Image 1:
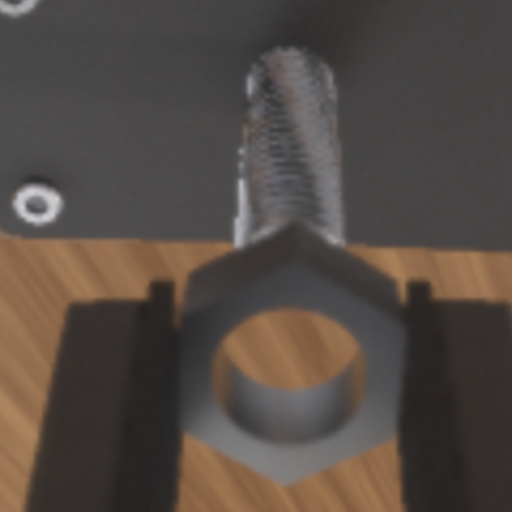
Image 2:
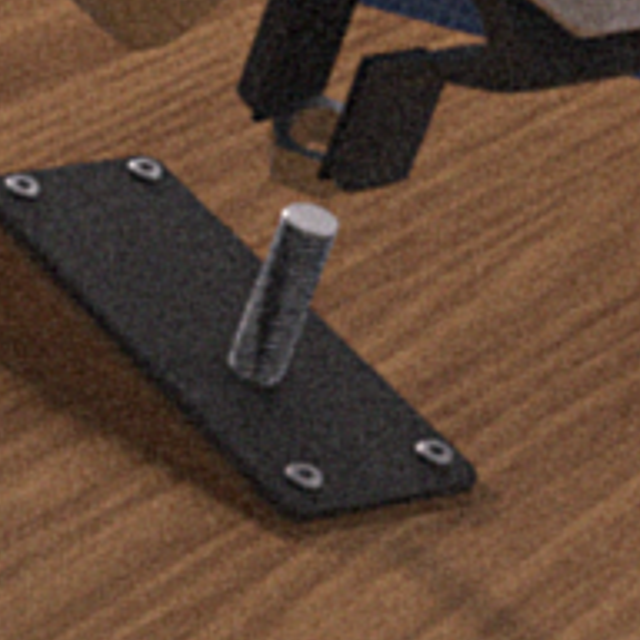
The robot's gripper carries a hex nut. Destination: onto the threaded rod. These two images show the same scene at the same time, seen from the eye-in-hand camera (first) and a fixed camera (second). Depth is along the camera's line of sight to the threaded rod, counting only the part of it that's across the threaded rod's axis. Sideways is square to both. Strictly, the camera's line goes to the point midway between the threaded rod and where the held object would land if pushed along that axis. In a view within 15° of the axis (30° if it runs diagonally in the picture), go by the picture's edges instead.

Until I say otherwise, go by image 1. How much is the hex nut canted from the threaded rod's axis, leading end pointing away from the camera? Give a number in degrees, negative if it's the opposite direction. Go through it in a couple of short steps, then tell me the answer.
Leading end at (291, 327)
10 mm back along its center line: (289, 408)
If it were straight, that would be at (291, 446)
The difference has a component of 32.8 px toward the camera
At about 12.22 px/mm, that's 32.8 / 12.22 = 2.7 mm
Its rear end leans asin(2.7 / 10) = 16° that way, so its leading end points away from the camera
So: +16
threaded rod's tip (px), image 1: (290, 267)
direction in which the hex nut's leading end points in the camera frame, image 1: [0.01, -0.47, 0.88]
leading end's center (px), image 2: (317, 166)
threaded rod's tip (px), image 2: (311, 218)
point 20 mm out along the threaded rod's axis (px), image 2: (356, 98)
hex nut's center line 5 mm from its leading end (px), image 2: (321, 138)
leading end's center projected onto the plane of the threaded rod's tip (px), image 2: (297, 220)
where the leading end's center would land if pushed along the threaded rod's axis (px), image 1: (291, 238)
